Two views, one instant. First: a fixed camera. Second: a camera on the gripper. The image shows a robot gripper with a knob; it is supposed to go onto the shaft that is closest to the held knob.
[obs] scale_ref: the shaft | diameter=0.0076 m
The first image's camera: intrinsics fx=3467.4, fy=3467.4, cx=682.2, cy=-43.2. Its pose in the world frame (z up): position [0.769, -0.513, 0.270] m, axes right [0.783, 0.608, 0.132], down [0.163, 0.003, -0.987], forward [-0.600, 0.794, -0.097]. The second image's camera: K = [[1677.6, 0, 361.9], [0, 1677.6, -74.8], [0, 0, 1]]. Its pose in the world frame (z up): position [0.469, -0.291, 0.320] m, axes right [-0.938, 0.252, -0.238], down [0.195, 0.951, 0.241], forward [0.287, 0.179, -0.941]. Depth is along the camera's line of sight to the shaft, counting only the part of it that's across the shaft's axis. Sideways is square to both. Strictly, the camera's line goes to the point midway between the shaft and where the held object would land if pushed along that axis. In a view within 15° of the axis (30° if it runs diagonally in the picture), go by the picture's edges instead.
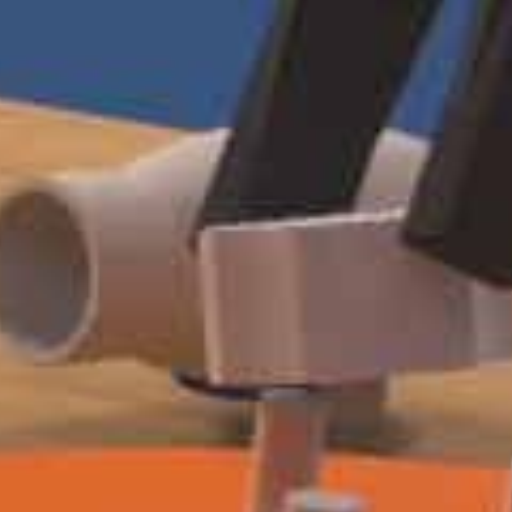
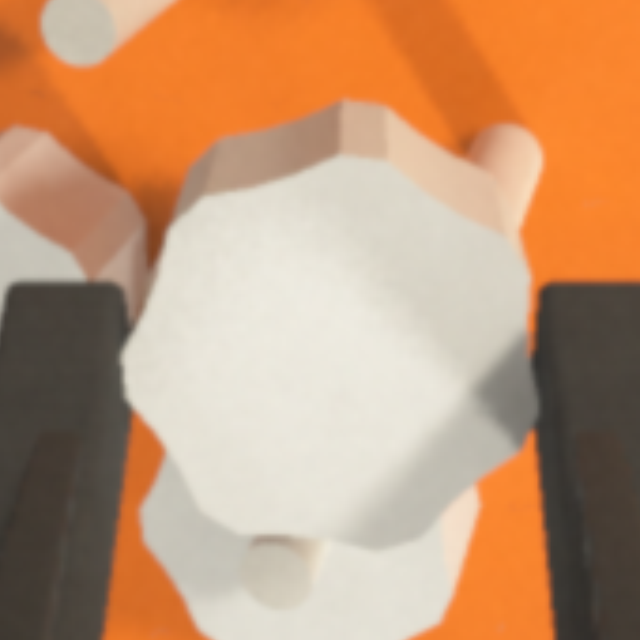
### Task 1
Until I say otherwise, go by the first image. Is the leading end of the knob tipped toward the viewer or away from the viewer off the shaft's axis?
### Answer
Toward
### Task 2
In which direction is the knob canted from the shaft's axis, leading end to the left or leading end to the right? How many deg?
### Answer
Right, 11 degrees
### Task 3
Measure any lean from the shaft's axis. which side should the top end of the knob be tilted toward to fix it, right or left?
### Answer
right
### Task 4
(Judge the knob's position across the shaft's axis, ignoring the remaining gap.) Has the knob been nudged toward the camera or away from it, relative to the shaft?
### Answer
Toward it
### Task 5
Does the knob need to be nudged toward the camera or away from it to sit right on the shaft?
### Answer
Away from it
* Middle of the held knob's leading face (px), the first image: (363, 369)
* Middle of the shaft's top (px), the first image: (294, 396)
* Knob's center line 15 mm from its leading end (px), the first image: (353, 231)
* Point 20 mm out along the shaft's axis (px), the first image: (316, 221)
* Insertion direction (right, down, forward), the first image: [-0.13, 0.99, 0.10]
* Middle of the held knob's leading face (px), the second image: (337, 282)
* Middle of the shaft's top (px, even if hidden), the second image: (466, 252)
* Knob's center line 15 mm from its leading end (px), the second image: (334, 351)
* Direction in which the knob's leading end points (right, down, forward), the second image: [0.00, -0.17, 0.99]
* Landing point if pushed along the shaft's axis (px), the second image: (353, 255)
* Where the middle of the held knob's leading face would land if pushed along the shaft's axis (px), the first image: (356, 421)
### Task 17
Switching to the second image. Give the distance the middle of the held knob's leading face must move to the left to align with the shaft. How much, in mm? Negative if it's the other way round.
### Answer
-9.3
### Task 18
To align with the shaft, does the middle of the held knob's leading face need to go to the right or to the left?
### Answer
Right
